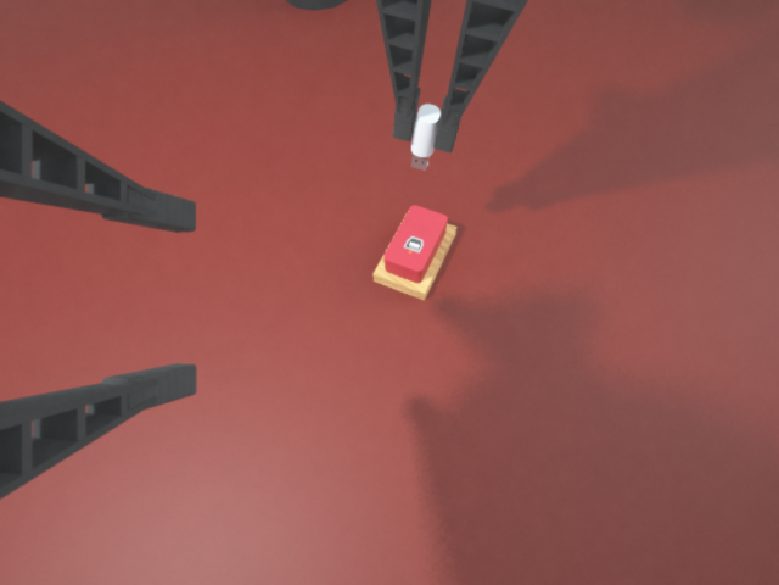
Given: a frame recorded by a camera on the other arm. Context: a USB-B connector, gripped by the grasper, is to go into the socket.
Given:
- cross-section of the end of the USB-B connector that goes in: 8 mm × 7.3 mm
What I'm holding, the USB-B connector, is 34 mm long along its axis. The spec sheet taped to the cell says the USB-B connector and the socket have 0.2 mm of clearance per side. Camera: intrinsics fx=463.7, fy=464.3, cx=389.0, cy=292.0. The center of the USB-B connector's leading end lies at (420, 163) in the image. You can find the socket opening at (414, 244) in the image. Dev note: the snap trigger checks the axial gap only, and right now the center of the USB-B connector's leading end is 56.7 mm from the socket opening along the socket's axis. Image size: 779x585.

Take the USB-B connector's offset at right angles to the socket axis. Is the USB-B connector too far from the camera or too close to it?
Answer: Too far from the camera, by 11 mm.

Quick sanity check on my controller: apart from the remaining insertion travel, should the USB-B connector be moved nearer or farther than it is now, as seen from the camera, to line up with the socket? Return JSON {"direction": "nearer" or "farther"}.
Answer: {"direction": "nearer"}

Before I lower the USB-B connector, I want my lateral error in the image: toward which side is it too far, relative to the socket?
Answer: The right.

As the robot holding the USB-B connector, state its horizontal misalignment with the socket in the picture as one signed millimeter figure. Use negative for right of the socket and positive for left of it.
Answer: -2 mm

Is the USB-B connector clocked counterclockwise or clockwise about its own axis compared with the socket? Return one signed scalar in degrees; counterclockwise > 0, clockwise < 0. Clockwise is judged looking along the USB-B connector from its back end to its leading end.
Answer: +8

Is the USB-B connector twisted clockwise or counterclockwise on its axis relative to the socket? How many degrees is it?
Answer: counterclockwise, 8 degrees

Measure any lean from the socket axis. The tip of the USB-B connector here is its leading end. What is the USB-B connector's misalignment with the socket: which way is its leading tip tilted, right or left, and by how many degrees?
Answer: Left, 6 degrees

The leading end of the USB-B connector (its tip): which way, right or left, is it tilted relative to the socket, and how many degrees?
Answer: Left, 6°
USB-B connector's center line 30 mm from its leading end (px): (427, 120)
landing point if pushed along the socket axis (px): (418, 229)
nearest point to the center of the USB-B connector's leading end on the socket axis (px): (415, 179)
